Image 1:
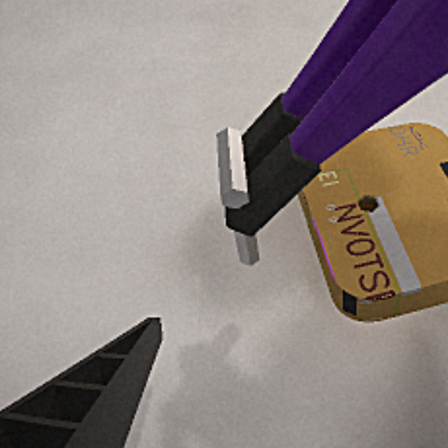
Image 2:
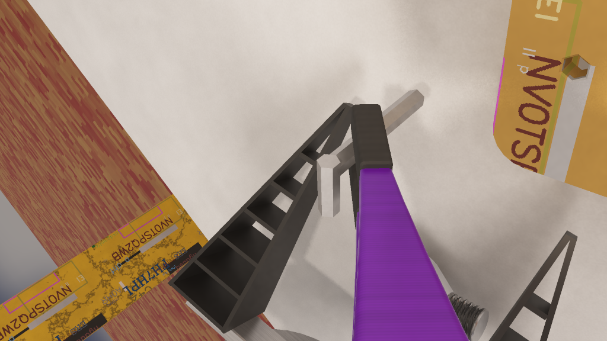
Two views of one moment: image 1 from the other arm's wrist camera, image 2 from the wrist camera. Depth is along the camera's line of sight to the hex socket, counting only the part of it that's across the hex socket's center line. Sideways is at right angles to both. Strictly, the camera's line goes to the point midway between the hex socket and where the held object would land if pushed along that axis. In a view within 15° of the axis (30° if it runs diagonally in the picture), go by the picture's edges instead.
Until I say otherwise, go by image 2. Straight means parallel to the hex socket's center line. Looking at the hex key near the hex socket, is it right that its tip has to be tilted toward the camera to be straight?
No
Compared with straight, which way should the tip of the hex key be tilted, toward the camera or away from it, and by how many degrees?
Away from the camera, 2°
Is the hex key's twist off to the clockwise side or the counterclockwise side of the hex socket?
clockwise
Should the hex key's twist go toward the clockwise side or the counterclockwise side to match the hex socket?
counterclockwise
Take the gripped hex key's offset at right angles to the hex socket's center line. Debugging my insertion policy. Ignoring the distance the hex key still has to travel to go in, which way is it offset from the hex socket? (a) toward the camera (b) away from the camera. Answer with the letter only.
b
